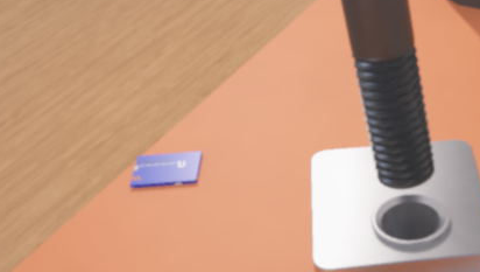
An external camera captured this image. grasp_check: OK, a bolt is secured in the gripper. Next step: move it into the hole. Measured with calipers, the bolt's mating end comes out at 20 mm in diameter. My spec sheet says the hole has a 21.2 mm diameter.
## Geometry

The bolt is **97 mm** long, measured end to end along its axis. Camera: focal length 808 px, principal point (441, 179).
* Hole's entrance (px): (410, 216)
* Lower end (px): (406, 173)
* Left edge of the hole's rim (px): (380, 218)
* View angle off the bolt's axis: 56.5°
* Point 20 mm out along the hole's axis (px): (408, 171)
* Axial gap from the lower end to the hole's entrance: 22.3 mm
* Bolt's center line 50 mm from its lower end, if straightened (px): (400, 38)
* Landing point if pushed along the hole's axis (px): (408, 224)

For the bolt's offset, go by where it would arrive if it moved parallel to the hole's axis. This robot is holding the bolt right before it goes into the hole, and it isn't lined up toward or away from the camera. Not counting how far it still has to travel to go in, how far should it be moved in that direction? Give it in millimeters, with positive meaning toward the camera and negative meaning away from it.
-4.0 mm

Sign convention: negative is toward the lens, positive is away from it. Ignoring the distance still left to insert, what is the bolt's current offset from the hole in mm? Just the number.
-4.0

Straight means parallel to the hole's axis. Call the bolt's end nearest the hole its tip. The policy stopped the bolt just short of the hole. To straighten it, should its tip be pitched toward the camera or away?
Its tip should be pitched away from the camera.

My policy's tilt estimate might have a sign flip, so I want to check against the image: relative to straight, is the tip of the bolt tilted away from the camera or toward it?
The tip is tilted toward the camera.

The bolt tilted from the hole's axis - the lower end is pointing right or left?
Right

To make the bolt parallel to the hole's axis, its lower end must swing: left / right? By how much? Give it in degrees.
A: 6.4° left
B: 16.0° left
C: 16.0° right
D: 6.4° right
A
